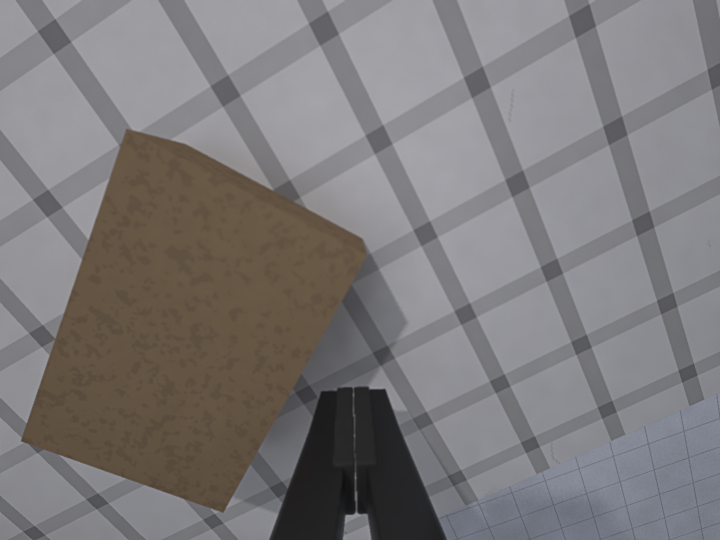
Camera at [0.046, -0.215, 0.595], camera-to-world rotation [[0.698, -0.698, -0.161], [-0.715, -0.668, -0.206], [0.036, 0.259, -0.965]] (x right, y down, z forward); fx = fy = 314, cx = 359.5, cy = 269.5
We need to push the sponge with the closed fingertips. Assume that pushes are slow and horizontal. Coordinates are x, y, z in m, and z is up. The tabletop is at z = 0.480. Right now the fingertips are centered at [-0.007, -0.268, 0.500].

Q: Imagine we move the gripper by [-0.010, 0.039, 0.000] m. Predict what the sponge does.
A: It slides along with almost no turn.
